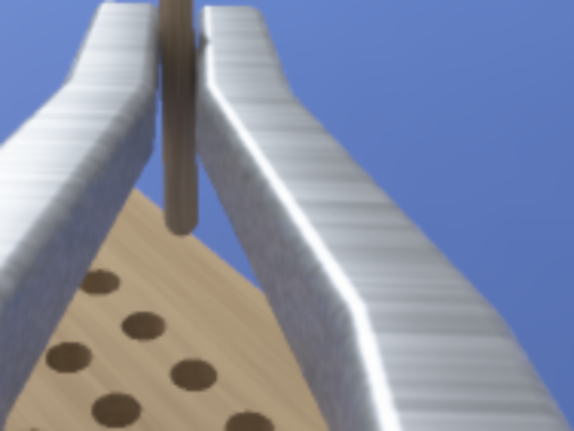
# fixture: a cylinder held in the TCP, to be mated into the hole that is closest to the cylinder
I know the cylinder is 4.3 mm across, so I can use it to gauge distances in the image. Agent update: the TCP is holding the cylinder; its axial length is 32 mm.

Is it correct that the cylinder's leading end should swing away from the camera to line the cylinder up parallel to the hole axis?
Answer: yes
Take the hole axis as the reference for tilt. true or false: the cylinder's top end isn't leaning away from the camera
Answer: false
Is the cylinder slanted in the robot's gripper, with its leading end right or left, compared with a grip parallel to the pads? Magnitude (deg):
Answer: right, 3°
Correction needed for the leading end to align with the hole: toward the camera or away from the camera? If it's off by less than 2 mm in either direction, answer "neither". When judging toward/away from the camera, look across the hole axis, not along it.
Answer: neither
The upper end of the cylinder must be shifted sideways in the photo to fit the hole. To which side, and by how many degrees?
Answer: Right, 4°
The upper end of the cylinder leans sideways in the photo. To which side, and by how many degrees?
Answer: Left, 4°
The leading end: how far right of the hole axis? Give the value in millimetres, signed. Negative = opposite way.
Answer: -2.2
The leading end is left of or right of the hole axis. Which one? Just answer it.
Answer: left
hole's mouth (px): (193, 374)
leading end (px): (181, 234)
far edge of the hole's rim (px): (194, 358)
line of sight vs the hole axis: 52°
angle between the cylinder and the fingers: 98°
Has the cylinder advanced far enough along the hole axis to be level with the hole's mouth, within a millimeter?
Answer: no
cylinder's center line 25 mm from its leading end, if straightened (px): (189, 44)
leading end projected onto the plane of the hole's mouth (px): (176, 374)
